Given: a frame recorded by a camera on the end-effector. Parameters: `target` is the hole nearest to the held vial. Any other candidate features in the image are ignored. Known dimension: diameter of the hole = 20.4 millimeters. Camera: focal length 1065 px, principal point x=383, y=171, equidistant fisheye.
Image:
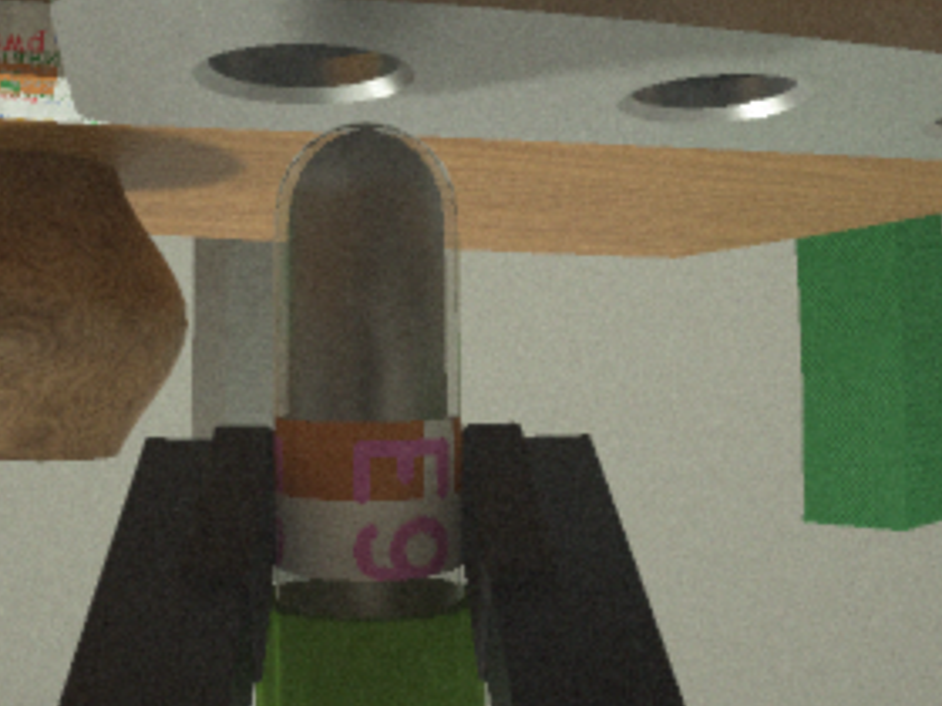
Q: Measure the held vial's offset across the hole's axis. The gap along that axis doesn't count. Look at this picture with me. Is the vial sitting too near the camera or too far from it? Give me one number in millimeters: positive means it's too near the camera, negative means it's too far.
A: -2 mm
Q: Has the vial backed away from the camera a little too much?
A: Yes
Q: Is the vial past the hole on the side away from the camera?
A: Yes
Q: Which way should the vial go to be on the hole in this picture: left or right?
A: left
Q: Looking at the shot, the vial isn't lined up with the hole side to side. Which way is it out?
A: Right
